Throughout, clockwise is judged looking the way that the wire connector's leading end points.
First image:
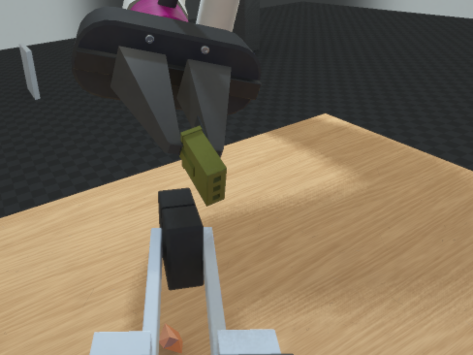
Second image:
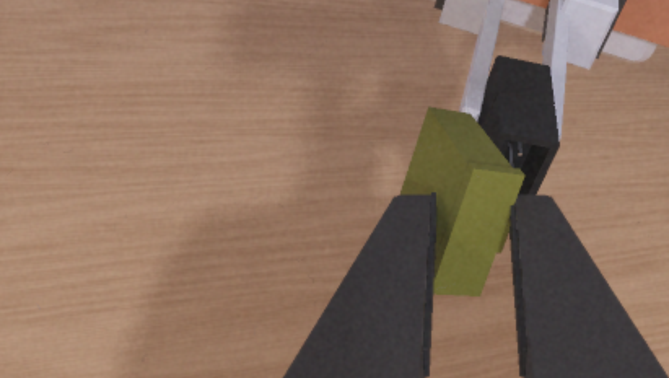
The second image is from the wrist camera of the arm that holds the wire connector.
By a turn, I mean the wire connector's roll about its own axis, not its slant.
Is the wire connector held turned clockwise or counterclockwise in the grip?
clockwise
